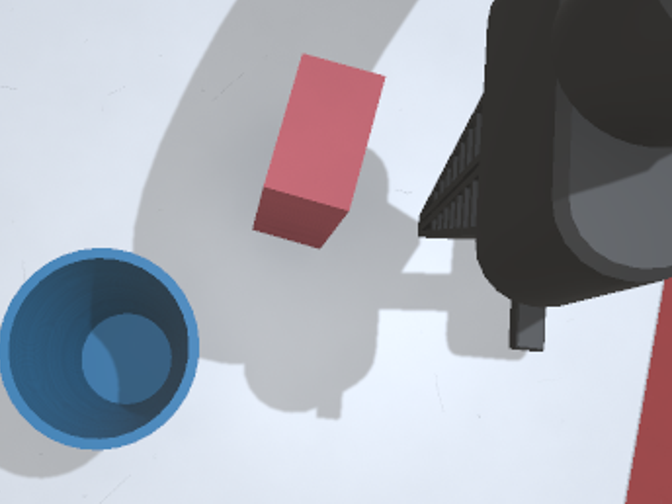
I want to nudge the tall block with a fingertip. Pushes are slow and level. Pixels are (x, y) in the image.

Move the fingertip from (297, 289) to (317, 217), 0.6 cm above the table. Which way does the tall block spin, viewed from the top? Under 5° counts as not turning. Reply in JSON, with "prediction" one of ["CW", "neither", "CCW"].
{"prediction": "CCW"}
